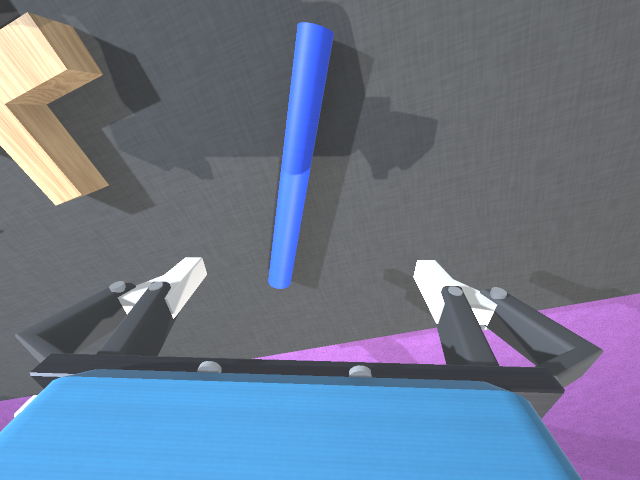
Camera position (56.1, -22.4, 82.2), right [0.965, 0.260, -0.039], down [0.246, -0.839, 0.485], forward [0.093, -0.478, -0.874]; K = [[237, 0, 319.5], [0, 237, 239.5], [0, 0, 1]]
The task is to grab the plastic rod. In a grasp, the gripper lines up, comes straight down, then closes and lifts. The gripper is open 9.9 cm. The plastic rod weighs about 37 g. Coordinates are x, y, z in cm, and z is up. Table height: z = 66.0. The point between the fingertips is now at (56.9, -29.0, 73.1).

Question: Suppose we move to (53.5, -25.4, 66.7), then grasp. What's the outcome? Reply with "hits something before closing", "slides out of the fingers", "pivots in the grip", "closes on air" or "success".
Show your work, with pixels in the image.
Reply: Open fingertips: (199, 149) and (357, 148)
Their height above the table: 0.7 cm
Way in: clear.
The fingers overlap it by 1.1 cm from their tips.
Width at the pads: 1.8 cm
Once gripped, the pads press on it about 5° from head-on.
Weight: about 37 g
Center of mass: (293, 186), 2.4 cm horizontally from the middle of where it's gripped
The pads can hold that.
Answer: success
